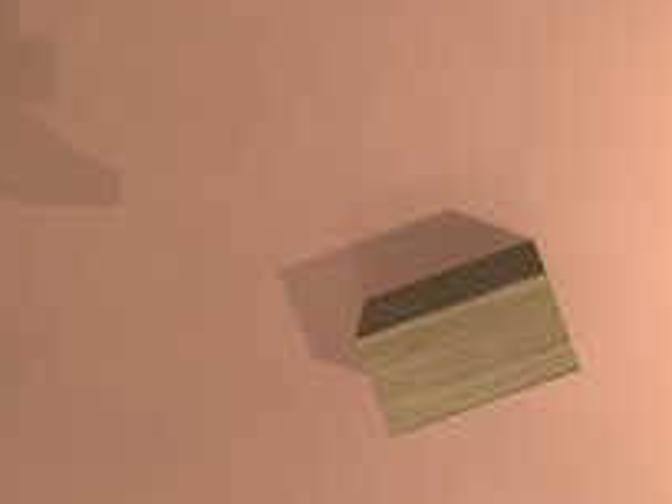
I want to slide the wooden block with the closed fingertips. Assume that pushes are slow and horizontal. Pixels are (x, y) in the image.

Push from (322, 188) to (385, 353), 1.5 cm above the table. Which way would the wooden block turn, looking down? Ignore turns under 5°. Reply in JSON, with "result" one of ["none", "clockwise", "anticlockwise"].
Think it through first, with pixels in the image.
In the image, it goes mostly down.
The center of mass is at (466, 332).
The push's line passes left of the center of mass.
Pushing down, left of the center of mass, turns it counterclockwise.
Answer: {"result": "anticlockwise"}
